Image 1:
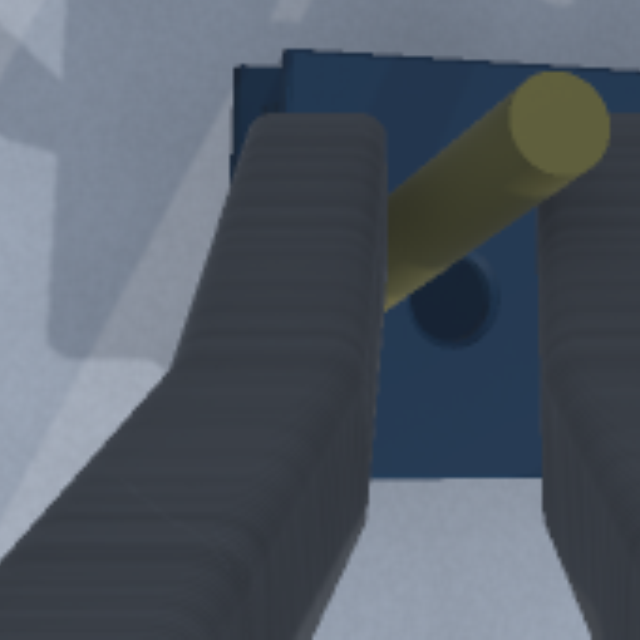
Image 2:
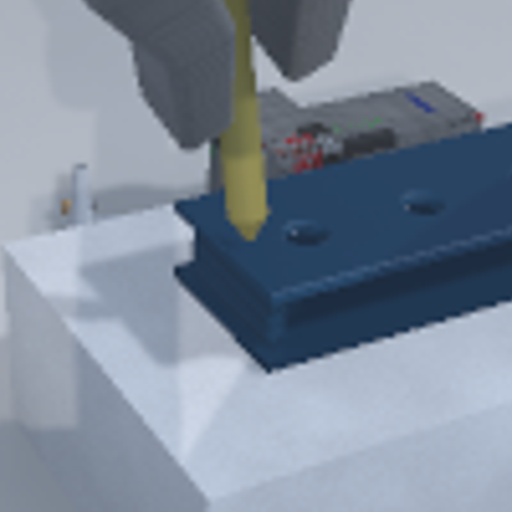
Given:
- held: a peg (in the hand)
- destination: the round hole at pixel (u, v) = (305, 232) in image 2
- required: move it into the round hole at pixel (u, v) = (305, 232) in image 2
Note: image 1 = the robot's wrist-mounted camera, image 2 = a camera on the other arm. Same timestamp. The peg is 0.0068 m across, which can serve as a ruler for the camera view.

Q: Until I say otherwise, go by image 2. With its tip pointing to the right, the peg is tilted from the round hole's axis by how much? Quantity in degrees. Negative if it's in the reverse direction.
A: 8

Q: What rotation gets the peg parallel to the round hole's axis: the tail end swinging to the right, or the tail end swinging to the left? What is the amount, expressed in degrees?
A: right, 8°

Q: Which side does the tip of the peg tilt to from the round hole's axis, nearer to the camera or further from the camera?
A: nearer

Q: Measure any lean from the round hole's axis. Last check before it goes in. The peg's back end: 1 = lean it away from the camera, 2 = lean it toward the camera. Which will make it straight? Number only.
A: 2

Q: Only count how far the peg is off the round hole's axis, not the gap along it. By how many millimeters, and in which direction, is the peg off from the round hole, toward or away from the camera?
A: 6.1 mm toward the camera

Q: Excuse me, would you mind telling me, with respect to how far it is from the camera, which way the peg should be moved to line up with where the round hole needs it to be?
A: Farther from the camera

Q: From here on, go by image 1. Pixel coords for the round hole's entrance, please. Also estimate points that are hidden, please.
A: (453, 296)

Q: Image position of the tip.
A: (334, 294)

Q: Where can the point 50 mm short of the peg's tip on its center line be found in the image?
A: (552, 128)

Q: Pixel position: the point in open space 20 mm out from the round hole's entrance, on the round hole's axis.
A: (551, 291)

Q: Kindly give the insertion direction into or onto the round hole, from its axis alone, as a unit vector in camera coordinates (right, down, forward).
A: [-0.39, 0.22, 0.89]

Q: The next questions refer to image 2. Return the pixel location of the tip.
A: (249, 238)

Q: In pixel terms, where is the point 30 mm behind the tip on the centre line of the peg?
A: (232, 62)

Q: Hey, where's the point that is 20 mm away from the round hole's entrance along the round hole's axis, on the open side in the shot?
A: (313, 126)

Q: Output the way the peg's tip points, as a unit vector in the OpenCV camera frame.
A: [0.11, 0.87, 0.48]

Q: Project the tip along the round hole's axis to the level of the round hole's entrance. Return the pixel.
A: (249, 247)

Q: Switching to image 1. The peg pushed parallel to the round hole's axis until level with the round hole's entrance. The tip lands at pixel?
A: (326, 295)
